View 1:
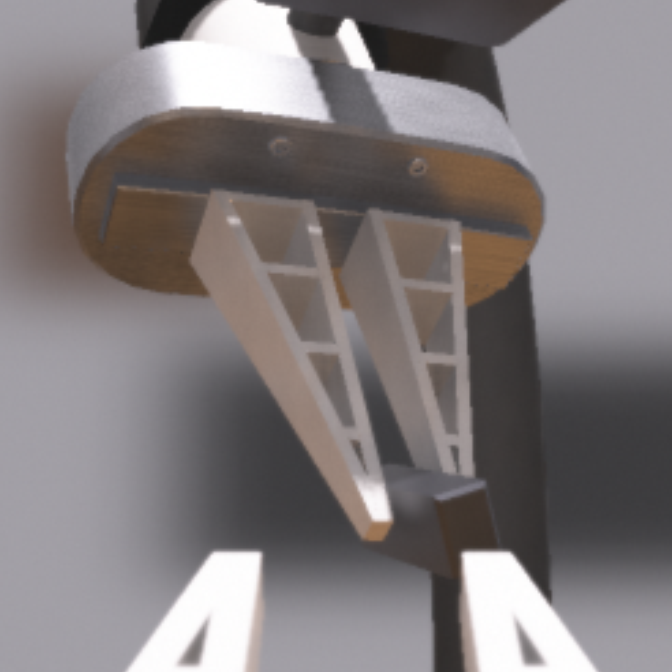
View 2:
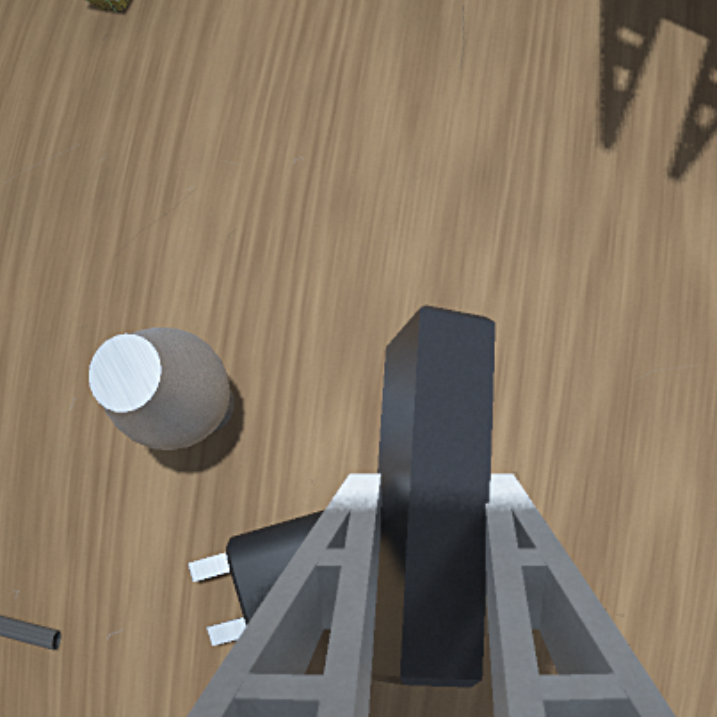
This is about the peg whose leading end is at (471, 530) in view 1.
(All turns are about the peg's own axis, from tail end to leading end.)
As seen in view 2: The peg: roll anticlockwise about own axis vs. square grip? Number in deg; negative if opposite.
-20

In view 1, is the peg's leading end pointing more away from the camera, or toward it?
toward

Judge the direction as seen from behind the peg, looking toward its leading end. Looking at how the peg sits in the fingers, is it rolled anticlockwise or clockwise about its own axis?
clockwise
